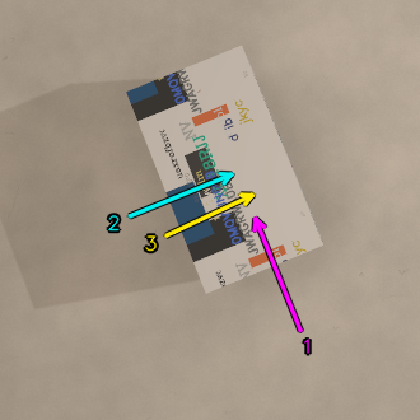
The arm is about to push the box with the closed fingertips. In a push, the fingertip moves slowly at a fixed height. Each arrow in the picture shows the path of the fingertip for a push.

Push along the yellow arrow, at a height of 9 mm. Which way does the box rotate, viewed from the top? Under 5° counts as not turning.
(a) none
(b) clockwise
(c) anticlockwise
c
